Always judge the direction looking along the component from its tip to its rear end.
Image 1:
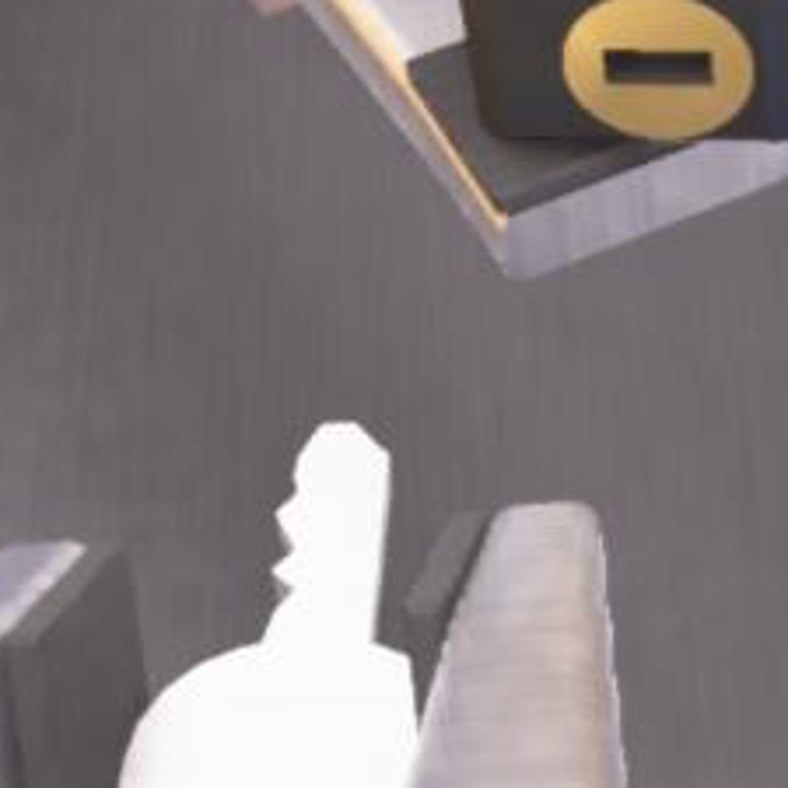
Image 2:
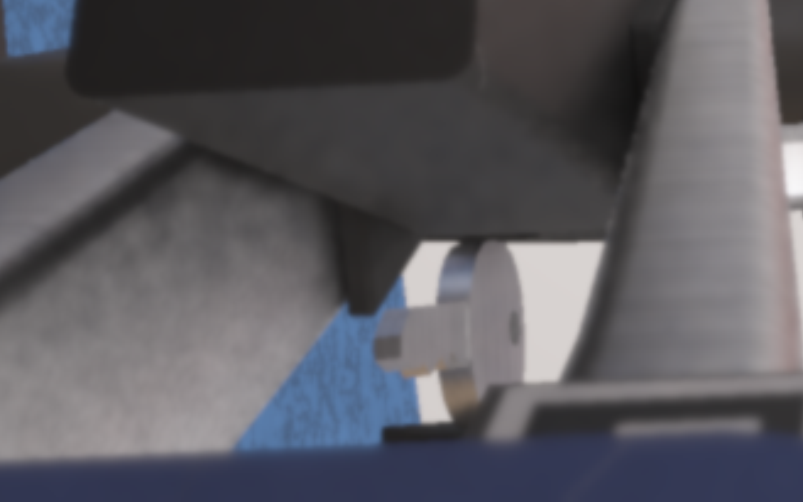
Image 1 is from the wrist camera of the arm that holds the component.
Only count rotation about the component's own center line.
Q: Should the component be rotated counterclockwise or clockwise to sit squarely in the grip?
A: clockwise
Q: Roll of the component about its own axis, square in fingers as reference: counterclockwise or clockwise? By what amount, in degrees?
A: 6° counterclockwise
